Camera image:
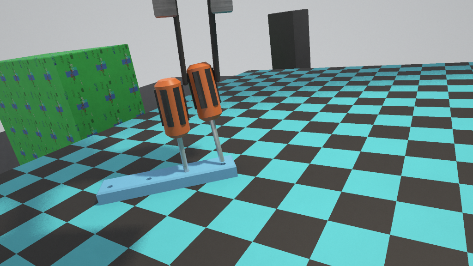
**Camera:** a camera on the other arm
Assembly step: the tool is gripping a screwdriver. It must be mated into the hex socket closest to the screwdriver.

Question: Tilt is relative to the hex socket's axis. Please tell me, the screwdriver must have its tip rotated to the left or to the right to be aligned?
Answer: To the left.

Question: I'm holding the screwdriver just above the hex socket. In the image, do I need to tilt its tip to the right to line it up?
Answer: No

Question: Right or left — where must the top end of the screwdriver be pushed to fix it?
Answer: It must be pushed to the right.

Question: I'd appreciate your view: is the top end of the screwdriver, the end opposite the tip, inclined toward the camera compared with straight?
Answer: No
